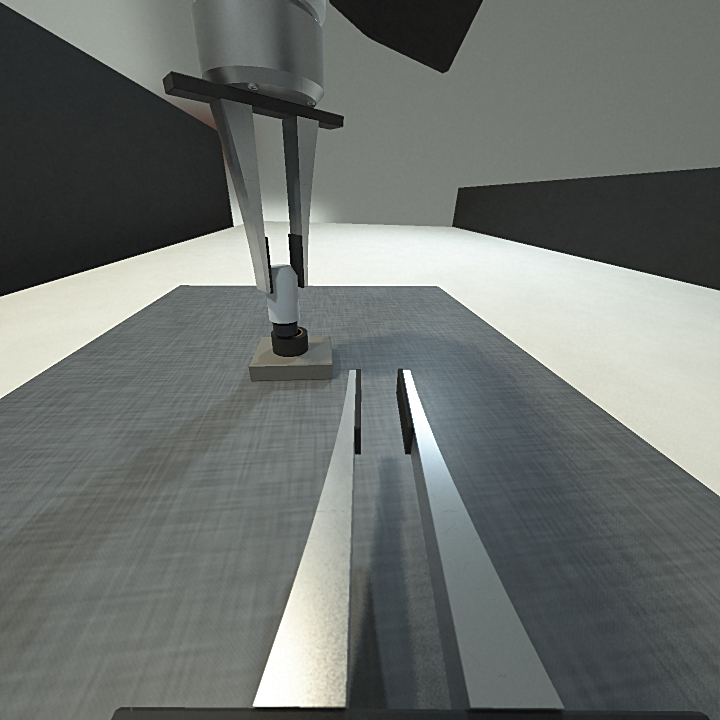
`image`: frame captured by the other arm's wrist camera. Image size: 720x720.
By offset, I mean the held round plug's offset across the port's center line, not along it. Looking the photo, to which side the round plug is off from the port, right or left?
Left
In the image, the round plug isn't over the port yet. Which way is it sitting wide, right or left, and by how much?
Left, 2.6 mm
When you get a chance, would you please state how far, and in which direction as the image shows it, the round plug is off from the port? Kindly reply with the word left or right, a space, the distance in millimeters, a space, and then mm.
left 2.6 mm
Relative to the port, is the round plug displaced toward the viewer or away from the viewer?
Toward the viewer
